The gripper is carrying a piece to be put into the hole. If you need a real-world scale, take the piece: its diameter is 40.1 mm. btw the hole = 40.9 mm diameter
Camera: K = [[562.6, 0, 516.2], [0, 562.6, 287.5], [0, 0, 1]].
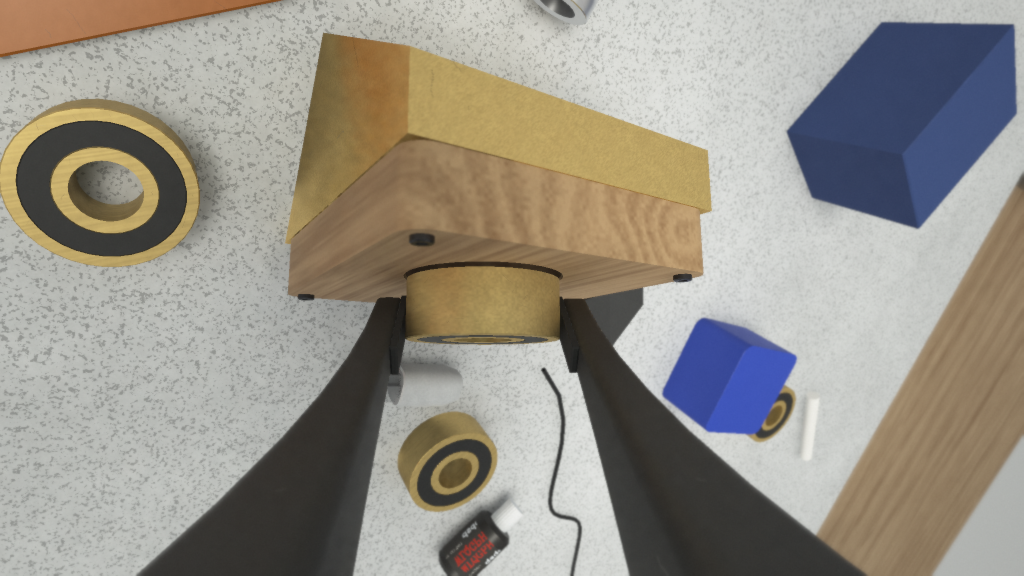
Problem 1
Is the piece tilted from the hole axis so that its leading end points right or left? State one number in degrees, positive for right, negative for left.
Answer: 0

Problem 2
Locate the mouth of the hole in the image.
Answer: [483, 278]

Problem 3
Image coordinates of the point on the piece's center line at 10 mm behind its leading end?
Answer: [483, 318]

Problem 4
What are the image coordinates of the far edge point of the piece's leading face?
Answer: [483, 292]

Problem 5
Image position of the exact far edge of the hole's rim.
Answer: [483, 290]

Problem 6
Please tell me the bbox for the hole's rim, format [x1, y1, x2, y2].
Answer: [405, 261, 561, 290]

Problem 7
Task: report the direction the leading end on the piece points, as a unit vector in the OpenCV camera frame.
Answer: [0.00, -0.99, 0.16]

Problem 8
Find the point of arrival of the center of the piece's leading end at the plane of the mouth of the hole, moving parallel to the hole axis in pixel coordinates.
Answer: [483, 278]

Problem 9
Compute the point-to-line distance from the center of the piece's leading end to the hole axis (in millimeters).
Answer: 0.1
